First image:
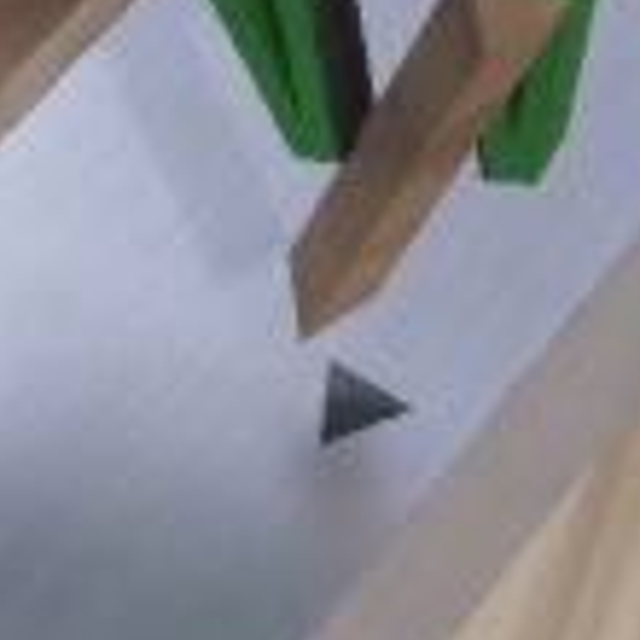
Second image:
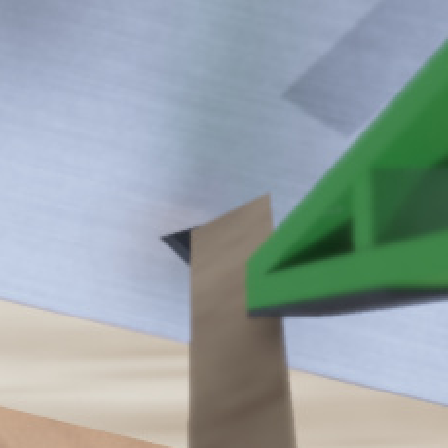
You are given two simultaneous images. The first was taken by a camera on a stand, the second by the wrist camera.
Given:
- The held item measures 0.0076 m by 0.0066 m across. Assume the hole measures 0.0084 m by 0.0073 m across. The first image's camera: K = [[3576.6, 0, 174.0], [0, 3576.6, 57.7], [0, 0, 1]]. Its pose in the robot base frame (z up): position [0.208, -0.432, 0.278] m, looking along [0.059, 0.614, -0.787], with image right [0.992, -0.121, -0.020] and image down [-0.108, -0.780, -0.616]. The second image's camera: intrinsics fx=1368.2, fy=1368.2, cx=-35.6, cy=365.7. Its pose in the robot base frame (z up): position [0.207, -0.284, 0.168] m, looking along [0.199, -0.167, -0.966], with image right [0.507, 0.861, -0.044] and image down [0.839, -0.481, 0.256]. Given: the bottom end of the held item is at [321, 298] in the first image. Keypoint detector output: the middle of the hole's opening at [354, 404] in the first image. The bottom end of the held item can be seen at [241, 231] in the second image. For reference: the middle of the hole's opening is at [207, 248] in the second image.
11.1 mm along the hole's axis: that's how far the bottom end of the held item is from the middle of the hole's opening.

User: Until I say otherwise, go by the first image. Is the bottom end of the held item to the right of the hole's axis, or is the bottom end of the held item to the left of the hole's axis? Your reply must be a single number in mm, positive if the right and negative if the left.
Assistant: -2.8

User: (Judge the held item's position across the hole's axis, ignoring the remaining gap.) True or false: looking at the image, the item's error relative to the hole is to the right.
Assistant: False

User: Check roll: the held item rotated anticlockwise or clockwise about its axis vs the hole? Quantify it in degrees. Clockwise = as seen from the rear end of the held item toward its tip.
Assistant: Anticlockwise, 14.7°

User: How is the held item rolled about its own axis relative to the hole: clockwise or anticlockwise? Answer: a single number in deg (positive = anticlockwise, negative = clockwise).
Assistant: 14.7

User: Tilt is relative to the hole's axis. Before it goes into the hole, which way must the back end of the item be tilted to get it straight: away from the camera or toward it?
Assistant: The back end must be tilted 11.5° away from the camera.

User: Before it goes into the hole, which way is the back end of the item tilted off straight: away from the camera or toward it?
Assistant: The back end is tilted 11.5° toward the camera.

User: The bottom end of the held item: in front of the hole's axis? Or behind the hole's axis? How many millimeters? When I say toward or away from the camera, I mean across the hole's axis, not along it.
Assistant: Behind, 2.5 mm

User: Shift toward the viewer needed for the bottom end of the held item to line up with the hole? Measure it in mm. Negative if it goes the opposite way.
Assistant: 2.5
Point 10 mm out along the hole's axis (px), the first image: [356, 334]
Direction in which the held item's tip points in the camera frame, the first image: [-0.20, 0.43, 0.88]
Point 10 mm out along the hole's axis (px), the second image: [222, 268]
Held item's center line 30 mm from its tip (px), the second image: [252, 418]
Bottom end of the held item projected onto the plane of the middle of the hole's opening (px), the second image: [223, 212]
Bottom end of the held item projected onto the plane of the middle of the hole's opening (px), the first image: [319, 376]

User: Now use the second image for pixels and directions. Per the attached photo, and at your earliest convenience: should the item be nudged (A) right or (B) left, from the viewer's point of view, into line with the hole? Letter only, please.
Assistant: B

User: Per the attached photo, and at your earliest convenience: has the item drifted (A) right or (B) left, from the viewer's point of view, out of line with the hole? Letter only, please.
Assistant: A
